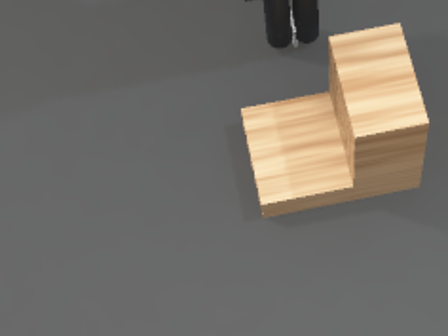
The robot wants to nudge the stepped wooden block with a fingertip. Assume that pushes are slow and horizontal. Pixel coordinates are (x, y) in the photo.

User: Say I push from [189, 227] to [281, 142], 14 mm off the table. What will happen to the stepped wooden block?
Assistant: It slides, and turns clockwise by about 15° (seen from above).
